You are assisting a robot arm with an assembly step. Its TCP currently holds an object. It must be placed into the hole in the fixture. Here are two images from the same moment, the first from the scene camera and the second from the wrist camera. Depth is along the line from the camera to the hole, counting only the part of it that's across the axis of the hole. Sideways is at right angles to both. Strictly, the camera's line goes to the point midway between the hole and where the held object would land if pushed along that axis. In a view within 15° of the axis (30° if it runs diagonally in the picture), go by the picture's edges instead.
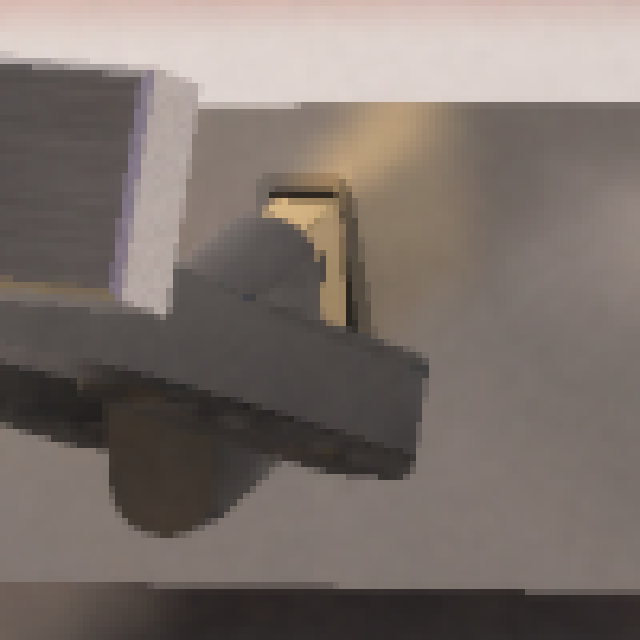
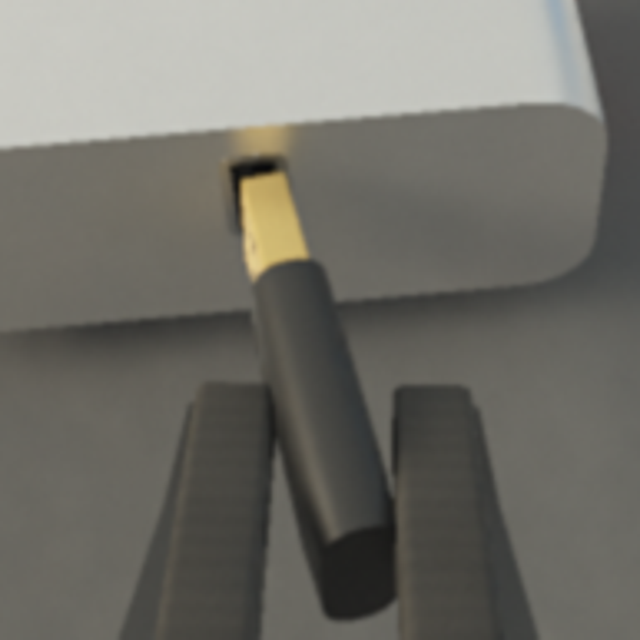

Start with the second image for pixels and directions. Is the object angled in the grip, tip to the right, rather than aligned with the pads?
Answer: No
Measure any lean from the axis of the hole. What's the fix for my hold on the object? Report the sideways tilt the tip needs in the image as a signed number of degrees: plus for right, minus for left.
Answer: 10°
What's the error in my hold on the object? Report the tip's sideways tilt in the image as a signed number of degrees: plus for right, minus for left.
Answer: -10°
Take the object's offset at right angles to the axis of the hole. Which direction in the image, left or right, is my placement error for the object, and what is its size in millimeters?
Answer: Right, 0.7 mm
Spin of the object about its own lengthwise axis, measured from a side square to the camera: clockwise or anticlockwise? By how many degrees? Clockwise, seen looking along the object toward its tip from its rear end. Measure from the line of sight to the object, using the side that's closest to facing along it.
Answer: Clockwise, 8°
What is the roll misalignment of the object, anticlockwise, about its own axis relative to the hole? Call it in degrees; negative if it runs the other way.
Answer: -3
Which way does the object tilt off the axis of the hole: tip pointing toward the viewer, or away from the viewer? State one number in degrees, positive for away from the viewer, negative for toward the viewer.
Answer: 8
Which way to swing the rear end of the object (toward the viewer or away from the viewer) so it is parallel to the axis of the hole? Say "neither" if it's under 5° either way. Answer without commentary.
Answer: Away
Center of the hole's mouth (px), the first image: [316, 276]
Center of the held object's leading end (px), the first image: [312, 288]
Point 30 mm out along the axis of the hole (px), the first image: [132, 439]
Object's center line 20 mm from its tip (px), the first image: [237, 356]
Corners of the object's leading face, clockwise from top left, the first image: [274, 199], [340, 199], [350, 376], [284, 376]
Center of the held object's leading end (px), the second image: [265, 215]
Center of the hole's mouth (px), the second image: [257, 196]
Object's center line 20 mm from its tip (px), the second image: [307, 376]
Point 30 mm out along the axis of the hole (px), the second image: [267, 478]
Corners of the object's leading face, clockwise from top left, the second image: [240, 179], [284, 170], [288, 249], [246, 257]
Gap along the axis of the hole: 0.0024 m
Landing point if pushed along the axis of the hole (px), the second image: [264, 195]
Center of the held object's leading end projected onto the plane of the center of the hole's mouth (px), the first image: [326, 275]
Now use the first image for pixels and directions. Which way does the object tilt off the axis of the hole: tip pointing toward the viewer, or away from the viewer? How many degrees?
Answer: Away, 13°
